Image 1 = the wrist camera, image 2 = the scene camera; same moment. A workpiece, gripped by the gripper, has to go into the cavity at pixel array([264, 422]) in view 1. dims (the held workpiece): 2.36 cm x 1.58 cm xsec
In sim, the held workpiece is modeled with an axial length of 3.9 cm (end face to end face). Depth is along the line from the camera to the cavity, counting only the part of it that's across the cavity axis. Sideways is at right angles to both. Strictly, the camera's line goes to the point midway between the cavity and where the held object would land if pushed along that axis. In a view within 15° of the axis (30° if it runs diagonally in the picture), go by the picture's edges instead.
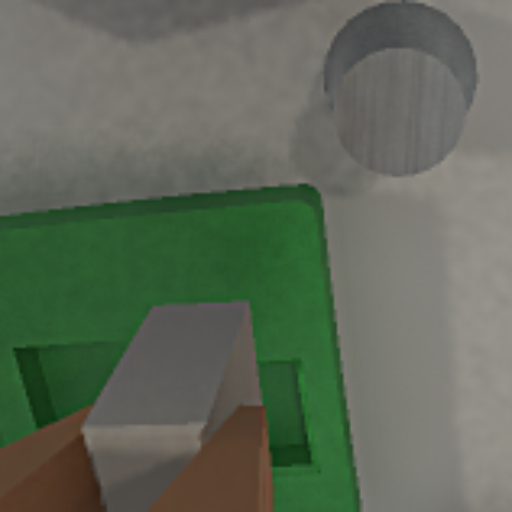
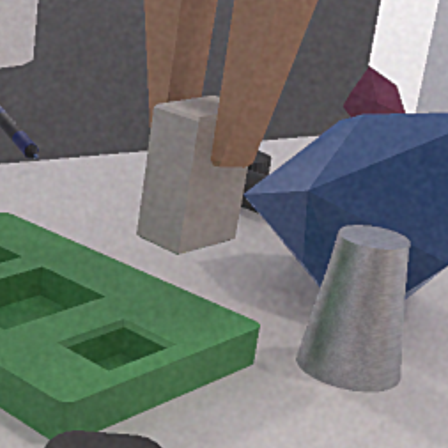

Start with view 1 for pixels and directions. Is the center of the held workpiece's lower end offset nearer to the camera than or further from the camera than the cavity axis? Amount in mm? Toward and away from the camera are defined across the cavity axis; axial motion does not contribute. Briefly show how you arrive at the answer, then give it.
View 1: tip at (211, 367), cavity at (264, 422)
View 2: tip at (185, 239), cavity at (116, 343)
Let g be the gap along the axis, d the offset away from view 1's camera, and s the offset to the right in view 1
s ≈ -12.3 mm
In view 1 it looks -6.3 mm out along the axis: 0.53 g + 0.84 d + 0.06 s = -6.3
In view 2 it looks 31.8 mm out along the axis: 0.9 g - 0.18 d - 0.4 s = 31.8
Solving: g = 25.3 mm, d = -22.6 mm
So: Nearer, 22.6 mm
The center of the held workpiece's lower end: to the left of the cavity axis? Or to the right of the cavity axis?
Left
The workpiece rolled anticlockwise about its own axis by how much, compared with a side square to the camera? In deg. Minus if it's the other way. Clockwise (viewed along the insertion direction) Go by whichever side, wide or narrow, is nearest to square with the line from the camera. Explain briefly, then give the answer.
Across its tip, its midline runs from (170, 369) to (252, 366)
Square to the camera, that would run from (172, 351) to (250, 383)
So it's rolled about 27° anticlockwise
So: +27
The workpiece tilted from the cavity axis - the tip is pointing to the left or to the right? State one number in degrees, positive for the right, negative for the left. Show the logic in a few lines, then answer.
Tip at (211, 367)
30 mm back along its center line: (173, 470)
If it were straight, that would be at (168, 470)
The difference has a component of 4.8 px to the right
At about 7.45 px/mm, that's 4.8 / 7.45 = 0.6 mm
Its back end leans asin(0.6 / 30) = 1° that way, so its tip points to the left
So: -1
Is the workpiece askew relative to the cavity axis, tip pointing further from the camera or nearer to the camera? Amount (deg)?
Further, 1°
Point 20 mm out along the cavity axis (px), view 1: (249, 477)
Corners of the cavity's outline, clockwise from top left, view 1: (214, 372), (294, 366), (312, 469), (236, 473)
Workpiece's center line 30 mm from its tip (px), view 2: (201, 137)
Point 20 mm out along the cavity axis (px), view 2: (124, 277)
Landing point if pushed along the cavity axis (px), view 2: (174, 319)
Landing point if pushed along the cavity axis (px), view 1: (237, 307)
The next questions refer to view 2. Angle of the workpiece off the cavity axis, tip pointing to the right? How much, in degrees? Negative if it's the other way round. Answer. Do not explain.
-1
